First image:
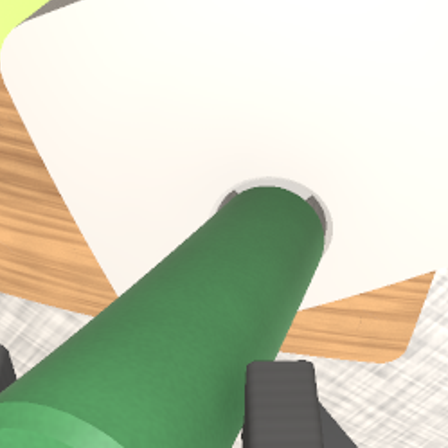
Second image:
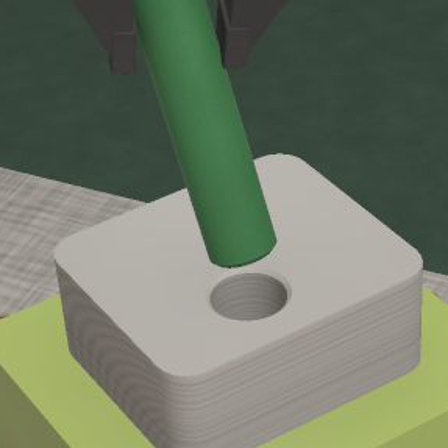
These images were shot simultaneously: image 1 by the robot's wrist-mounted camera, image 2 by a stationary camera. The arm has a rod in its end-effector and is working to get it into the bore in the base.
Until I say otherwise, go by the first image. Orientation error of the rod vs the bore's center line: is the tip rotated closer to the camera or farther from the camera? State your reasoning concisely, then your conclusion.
Tip at (271, 236)
50 mm back along its center line: (207, 321)
If it were straight, that would be at (258, 393)
The difference has a component of 56.0 px closer to the camera
At about 4.09 px/mm, that's 56.0 / 4.09 = 13.7 mm
Its back end leans asin(13.7 / 50) = 16° that way, so its tip points farther from the camera
Answer: farther
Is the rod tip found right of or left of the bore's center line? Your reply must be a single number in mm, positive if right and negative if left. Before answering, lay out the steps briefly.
Tip at (271, 236), bore at (270, 230)
Gap along the axis ≈ 12.6 mm
Pushed straight in, it lands at (273, 208)
Its miss has a component of 1.3 px right
Scale that way ≈ 4.05 px/mm
Offset = 1.3 / 4.05 = 0.3 mm
Answer: 0.3
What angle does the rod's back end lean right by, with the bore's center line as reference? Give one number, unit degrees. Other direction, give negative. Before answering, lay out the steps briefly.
Tip at (271, 236)
50 mm back along its center line: (207, 321)
If it were straight, that would be at (258, 393)
The difference has a component of 55.9 px left
At about 6.03 px/mm, that's 55.9 / 6.03 = 9.3 mm
Its back end leans asin(9.3 / 50) = 11° that way, so its tip points right
Answer: -11
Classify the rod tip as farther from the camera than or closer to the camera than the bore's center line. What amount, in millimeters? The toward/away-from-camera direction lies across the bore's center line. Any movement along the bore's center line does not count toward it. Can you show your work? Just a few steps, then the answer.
The first image: tip at (271, 236), bore at (270, 230)
The second image: tip at (244, 254), bore at (248, 293)
Let g be the gap along the axis, d the offset away from the first image's camera, and s the offset to the right in the first image
s ≈ 0.3 mm
In the first image it looks 1.4 mm out along the axis: 0.55 g + 0.83 d = 1.4
In the second image it looks 14.0 mm out along the axis: 0.78 g - 0.62 d + 0.07 s = 14.0
Solving: g = 12.6 mm, d = -6.7 mm
Answer: closer, 6.7 mm
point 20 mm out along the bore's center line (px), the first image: (266, 278)
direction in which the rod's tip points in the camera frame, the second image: [0.28, 0.86, 0.43]
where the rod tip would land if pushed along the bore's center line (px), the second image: (246, 282)
